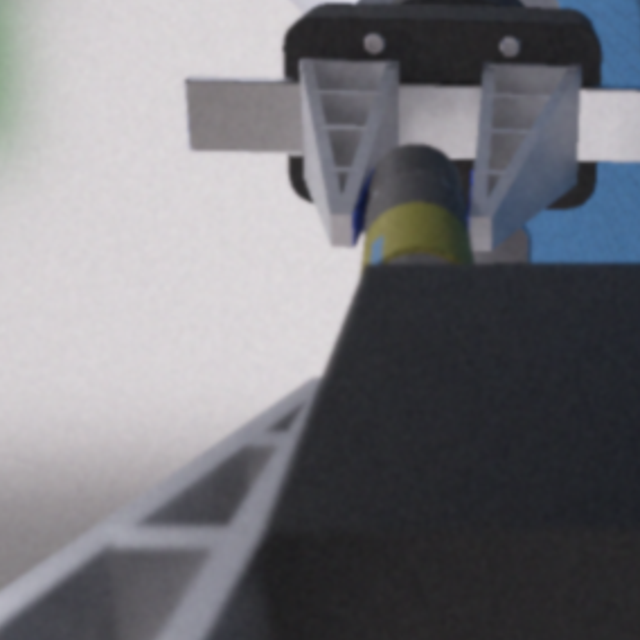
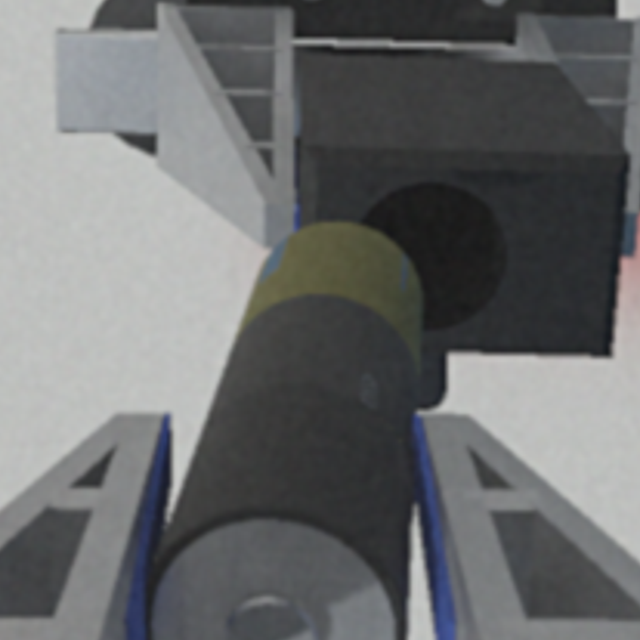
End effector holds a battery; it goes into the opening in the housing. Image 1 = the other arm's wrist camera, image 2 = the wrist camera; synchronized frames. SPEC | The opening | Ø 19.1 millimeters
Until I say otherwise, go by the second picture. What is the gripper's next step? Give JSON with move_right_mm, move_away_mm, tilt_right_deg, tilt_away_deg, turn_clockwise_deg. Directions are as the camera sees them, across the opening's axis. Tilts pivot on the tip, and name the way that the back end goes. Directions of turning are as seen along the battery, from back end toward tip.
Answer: {"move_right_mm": 11.2, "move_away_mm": 4.2, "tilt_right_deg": 5, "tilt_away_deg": 1, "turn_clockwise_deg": 0}
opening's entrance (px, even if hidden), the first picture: (496, 356)
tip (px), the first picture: (418, 306)
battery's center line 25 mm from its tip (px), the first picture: (417, 251)
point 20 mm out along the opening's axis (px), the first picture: (498, 298)
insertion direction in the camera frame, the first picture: [0.01, 0.30, -0.95]
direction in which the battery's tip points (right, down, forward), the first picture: [0.11, 0.30, -0.95]
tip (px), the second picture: (337, 301)
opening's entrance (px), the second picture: (429, 257)
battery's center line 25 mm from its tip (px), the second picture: (319, 394)
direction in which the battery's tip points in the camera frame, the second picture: [0.09, -0.26, 0.96]
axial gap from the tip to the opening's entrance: 21.8 mm
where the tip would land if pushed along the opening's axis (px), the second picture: (333, 239)
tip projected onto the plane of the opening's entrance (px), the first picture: (404, 370)
